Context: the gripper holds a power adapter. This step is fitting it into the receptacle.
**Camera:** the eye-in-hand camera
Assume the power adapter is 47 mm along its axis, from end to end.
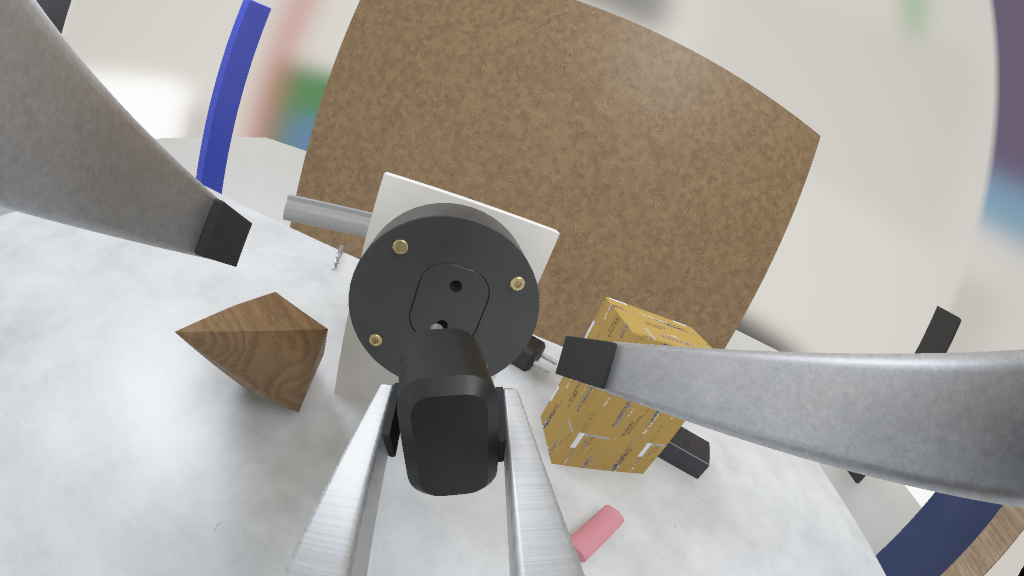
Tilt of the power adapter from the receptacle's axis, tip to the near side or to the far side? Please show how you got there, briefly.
Tip at (437, 356)
30 mm back along its center line: (445, 408)
If it were straight, that would be at (435, 420)
The difference has a component of 11.4 px to the near side
At about 2.79 px/mm, that's 11.4 / 2.79 = 4.1 mm
Its rear end leans asin(4.1 / 30) = 8° that way, so its tip points to the far side
Answer: far side
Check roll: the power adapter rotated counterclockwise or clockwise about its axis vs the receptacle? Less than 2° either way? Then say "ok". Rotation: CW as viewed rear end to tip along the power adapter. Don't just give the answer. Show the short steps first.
Across its tip, its midline runs from (431, 356) to (444, 355)
Matched to the receptacle, that would run from (431, 354) to (443, 357)
So it's rolled about 19° counterclockwise
Answer: counterclockwise
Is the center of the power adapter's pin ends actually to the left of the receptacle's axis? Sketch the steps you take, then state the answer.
Tip at (437, 356), receptacle at (448, 306)
Gap along the axis ≈ 36.6 mm
Pushed straight in, it lands at (440, 306)
Its miss has a component of 8.1 px left
Scale that way ≈ 2.42 px/mm
Offset = 8.1 / 2.42 = 3.3 mm
Answer: yes
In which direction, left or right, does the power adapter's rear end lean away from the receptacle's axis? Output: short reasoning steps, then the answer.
Tip at (437, 356)
30 mm back along its center line: (445, 408)
If it were straight, that would be at (435, 420)
The difference has a component of 9.8 px right
At about 3.9 px/mm, that's 9.8 / 3.9 = 2.5 mm
Its rear end leans asin(2.5 / 30) = 5° that way, so its tip points left
Answer: right
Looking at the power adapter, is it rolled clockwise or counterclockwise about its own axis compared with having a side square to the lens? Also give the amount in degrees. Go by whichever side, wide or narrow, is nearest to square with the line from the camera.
4° clockwise
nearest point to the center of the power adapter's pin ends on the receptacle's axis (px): (448, 356)
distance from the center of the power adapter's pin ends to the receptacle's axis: 3.3 mm
